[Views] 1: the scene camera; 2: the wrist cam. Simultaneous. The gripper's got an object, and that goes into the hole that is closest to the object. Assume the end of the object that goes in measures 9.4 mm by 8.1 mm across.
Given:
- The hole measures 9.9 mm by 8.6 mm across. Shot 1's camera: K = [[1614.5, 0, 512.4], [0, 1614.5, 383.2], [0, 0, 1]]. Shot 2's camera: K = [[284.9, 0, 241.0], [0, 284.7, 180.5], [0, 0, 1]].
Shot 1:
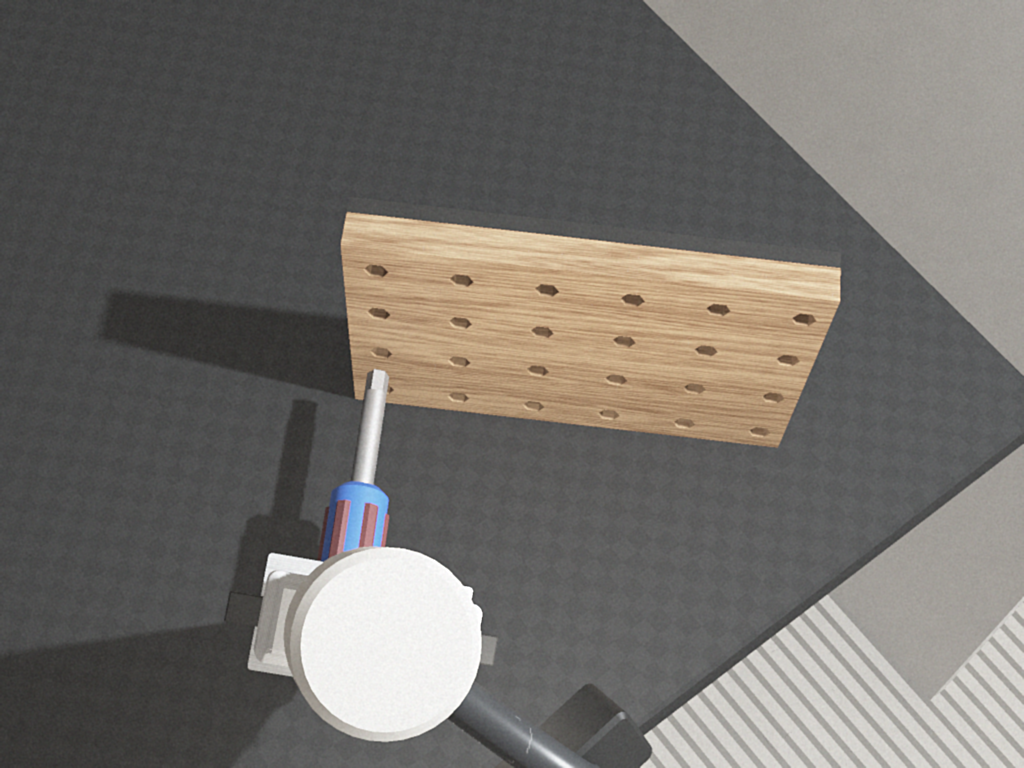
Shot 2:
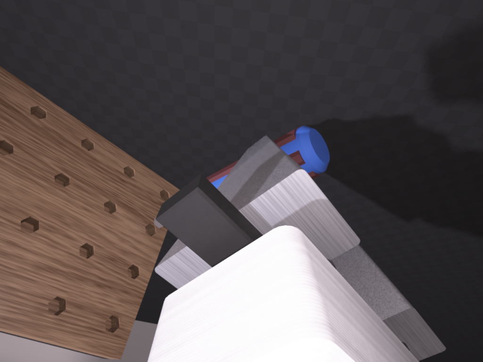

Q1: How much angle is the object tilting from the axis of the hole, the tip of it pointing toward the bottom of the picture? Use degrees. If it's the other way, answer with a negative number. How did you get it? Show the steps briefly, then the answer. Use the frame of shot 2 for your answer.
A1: Tip at [158, 222]
50 mm back along its center line: [202, 201]
If it were straight, that would be at [203, 202]
The difference has a component of 0.9 px toward the top of the picture
At about 1.58 px/mm, that's 0.9 / 1.58 = 0.6 mm
Its back end leans asin(0.6 / 50) = 1° that way, so its tip points toward the bottom of the picture
So: 1

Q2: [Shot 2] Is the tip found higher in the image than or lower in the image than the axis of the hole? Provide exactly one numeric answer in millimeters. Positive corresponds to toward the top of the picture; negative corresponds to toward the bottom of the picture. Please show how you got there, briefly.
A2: Tip at [158, 222], hole at [150, 229]
Gap along the axis ≈ 7.9 mm
Pushed straight in, it lands at [152, 225]
Its miss has a component of 3.5 px toward the top of the picture
Scale that way ≈ 1.34 px/mm
Offset = 3.5 / 1.34 = 2.6 mm
So: 2.6

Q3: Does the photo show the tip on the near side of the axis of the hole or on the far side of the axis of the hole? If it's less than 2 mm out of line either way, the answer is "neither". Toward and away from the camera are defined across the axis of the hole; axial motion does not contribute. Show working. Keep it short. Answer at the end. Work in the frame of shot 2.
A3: Shot 2: tip at [158, 222], hole at [150, 229]
Shot 1: tip at [378, 373], hole at [381, 352]
Let g be the gap along the axis, d the offset away from shot 2's camera, and s the offset downward in shot 2
s ≈ -2.6 mm
In shot 2 it looks 7.1 mm out along the axis: 0.56 g + 0.83 d + 0.01 s = 7.1
In shot 1 it looks 8.9 mm out along the axis: 0.88 g + 0.4 d - 0.27 s = 8.9
Solving: g = 7.8 mm, d = 3.3 mm
So: Far side
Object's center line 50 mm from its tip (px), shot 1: [362, 480]
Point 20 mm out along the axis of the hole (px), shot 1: [374, 394]
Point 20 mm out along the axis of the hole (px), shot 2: [166, 222]
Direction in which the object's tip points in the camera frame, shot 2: [-0.72, 0.35, 0.60]
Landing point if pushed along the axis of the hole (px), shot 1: [381, 357]

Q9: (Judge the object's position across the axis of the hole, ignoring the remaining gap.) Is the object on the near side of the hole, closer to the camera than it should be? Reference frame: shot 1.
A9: No
